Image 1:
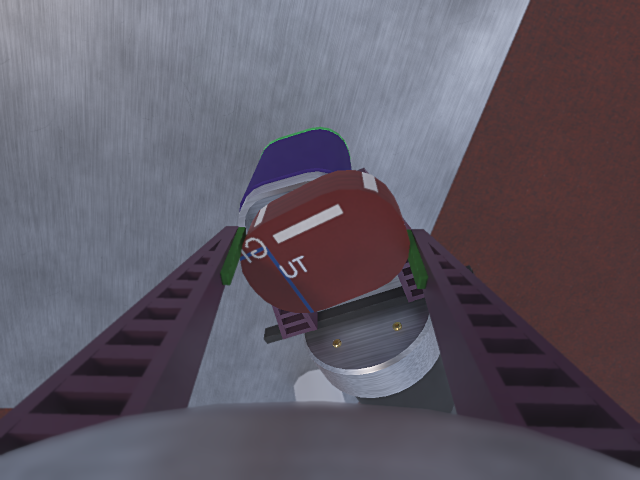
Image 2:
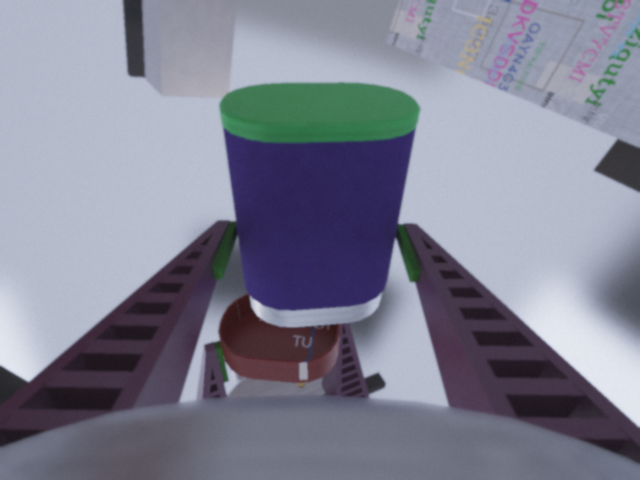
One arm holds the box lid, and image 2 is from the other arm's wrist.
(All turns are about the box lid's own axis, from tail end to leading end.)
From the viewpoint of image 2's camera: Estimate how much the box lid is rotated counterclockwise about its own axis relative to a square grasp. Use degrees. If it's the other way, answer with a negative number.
-29

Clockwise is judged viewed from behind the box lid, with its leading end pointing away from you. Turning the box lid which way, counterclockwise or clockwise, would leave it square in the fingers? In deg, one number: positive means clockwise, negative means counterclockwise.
29

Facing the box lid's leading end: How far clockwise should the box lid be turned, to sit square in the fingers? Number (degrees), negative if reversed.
-29

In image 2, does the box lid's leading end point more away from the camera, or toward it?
Toward
